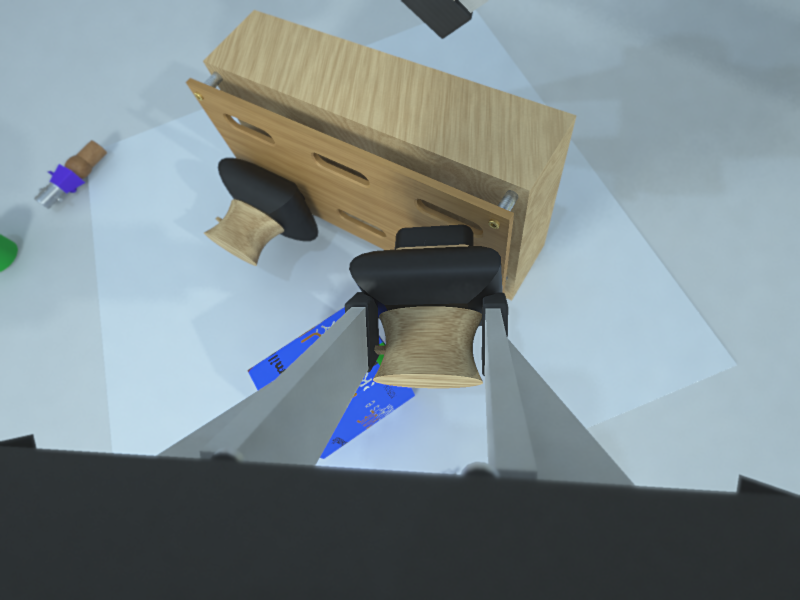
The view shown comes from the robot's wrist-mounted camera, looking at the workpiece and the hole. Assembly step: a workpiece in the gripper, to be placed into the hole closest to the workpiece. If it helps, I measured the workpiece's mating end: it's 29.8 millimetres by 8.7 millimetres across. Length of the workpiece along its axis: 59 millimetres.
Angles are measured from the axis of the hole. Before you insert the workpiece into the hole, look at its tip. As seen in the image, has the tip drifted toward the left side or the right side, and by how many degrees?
The left side, 26 degrees

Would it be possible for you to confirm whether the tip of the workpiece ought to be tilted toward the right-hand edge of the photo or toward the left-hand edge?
It ought to be tilted toward the right-hand edge.

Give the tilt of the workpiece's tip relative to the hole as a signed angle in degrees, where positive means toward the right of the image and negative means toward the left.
-26°

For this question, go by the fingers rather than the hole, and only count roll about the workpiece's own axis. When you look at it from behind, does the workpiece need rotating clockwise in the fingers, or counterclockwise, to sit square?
clockwise

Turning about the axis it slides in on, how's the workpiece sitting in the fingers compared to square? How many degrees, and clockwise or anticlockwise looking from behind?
4 degrees anticlockwise

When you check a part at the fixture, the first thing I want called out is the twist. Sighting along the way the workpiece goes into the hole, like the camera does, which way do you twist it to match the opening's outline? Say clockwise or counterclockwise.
clockwise

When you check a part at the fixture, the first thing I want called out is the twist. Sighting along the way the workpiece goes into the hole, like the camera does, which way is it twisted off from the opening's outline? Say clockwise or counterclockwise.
counterclockwise

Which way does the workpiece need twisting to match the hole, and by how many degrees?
Clockwise, 4°

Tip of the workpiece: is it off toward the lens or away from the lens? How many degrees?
Away from the lens, 12°

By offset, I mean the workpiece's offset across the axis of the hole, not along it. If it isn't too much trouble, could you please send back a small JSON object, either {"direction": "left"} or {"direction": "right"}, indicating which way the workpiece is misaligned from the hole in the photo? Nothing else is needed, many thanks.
{"direction": "left"}

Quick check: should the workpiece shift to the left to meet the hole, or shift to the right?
It should shift to the right.

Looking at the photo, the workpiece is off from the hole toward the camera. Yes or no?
Yes
